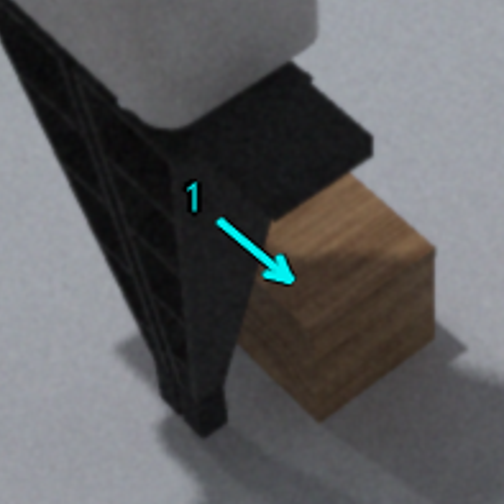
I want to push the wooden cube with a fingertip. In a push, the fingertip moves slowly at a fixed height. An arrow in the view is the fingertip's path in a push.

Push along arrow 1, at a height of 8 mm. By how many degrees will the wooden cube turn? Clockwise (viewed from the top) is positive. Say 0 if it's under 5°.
0
